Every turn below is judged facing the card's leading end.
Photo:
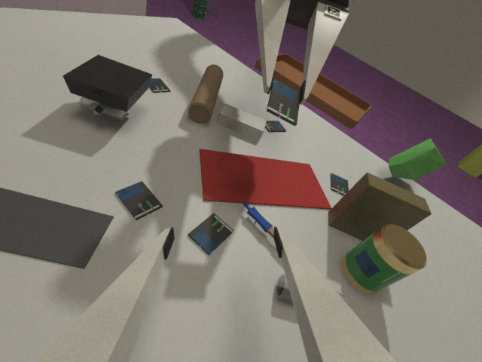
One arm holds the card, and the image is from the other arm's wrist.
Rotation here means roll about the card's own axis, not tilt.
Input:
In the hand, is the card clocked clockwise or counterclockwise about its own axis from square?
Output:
clockwise
